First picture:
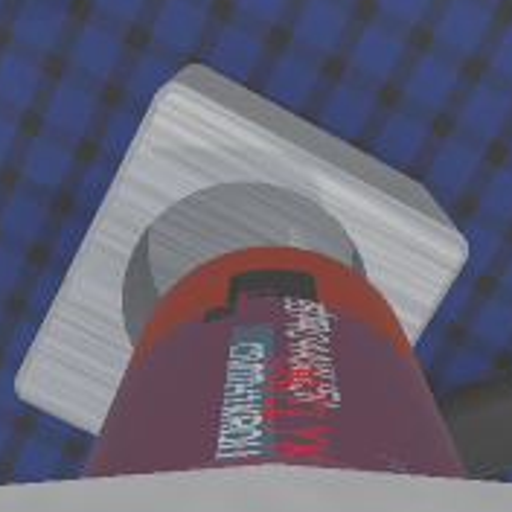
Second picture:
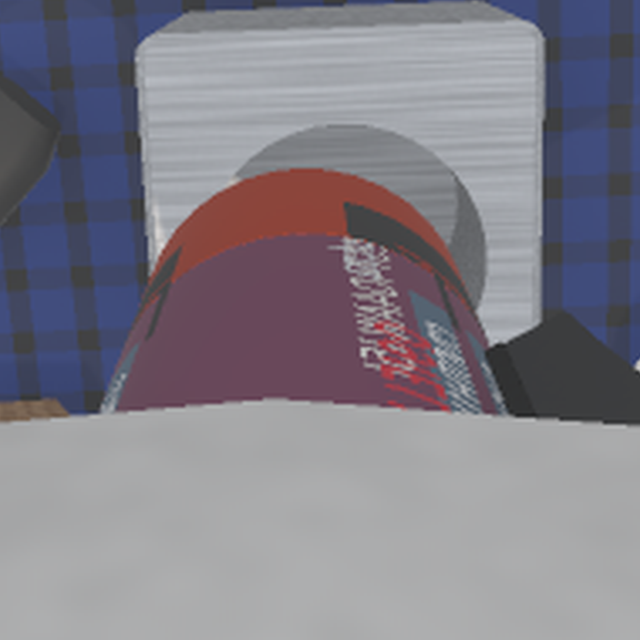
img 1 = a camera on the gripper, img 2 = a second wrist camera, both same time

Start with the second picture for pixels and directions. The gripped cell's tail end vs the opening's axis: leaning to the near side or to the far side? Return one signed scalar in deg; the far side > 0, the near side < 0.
2
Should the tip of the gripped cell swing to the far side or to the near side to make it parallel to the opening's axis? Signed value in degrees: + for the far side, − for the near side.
2
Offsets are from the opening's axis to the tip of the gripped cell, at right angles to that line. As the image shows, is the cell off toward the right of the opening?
No
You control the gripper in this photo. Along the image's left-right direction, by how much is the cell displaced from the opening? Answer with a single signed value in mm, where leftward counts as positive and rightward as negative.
+4.4 mm
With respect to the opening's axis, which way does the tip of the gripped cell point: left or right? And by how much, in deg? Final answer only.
1° left
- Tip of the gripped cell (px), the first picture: (272, 381)
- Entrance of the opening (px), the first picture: (245, 305)
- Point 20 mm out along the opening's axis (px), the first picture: (241, 352)
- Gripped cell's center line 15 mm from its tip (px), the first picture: (272, 428)
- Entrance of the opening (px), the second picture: (343, 265)
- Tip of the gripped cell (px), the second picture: (305, 324)
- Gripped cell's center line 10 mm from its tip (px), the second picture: (305, 360)
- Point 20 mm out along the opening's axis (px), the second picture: (347, 316)
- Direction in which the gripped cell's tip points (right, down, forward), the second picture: [0.02, -0.27, 0.96]
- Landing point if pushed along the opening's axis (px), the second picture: (307, 263)
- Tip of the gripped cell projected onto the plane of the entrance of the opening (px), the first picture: (272, 321)
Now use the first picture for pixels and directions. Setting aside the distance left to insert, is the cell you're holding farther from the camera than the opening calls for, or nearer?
Farther
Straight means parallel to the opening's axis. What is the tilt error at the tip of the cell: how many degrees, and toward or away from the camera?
2° away from the camera
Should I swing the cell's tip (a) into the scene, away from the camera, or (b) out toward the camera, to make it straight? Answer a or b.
b
